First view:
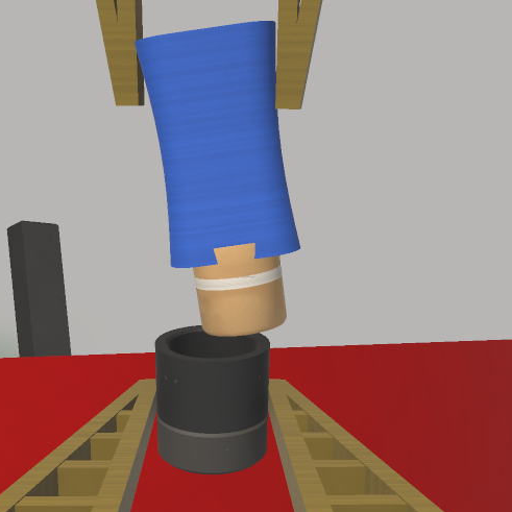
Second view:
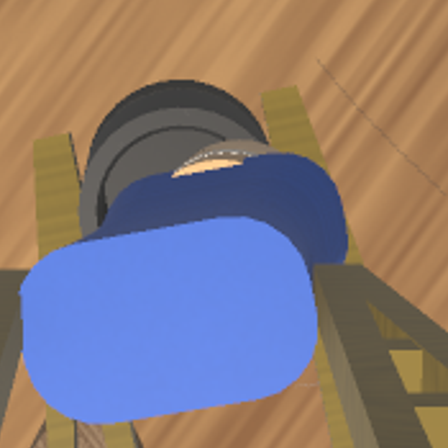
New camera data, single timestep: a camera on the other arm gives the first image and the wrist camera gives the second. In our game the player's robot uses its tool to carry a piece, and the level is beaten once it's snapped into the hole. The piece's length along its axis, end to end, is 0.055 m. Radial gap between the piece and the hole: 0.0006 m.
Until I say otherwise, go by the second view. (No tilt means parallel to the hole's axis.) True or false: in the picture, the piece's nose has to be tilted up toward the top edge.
True
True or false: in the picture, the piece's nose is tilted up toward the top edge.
False
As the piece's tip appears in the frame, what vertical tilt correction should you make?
Tip tilted up
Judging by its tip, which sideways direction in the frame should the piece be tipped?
Left
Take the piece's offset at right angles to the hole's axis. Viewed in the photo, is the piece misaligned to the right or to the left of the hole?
Right
